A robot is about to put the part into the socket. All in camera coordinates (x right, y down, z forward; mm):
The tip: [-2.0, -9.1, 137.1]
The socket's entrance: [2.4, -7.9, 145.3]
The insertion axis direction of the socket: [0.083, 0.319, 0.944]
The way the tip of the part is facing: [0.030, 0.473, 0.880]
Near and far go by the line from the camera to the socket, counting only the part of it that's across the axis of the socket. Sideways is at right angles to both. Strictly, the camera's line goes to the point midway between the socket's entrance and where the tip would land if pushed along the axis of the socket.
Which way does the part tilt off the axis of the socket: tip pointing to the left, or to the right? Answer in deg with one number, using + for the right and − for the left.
-5
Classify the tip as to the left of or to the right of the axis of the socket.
Left
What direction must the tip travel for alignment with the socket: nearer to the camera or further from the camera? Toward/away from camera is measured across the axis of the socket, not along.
Further
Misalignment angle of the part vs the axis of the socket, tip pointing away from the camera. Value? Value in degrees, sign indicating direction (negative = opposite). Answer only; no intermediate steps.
-9
